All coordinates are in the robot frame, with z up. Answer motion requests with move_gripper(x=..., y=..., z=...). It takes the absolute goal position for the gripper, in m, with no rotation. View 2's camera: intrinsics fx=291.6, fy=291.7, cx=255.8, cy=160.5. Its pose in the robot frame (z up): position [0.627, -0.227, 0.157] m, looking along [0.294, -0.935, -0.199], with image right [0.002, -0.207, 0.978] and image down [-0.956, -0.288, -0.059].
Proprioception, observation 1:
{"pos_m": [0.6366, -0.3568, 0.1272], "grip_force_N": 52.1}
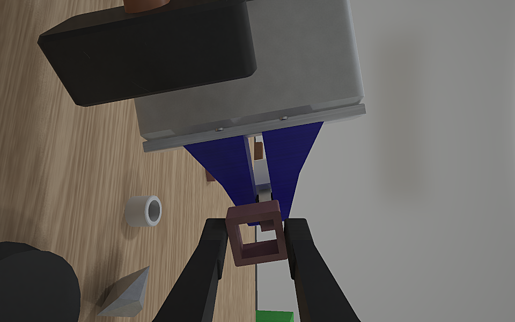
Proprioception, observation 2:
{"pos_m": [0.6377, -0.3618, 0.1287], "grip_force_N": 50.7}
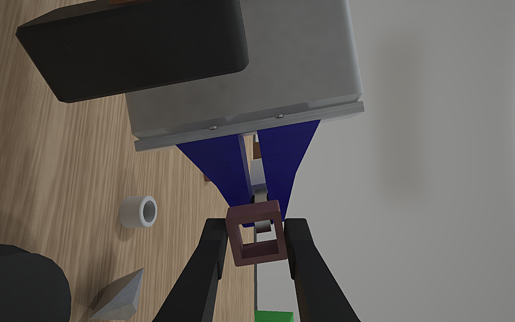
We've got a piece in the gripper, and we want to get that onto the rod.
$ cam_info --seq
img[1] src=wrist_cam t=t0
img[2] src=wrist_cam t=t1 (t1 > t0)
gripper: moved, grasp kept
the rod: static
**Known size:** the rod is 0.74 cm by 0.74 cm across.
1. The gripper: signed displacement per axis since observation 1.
[0.0011, -0.0050, 0.0015]
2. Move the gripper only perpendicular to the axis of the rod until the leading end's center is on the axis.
move_gripper(x=0.6369, y=-0.3628, z=0.1313)
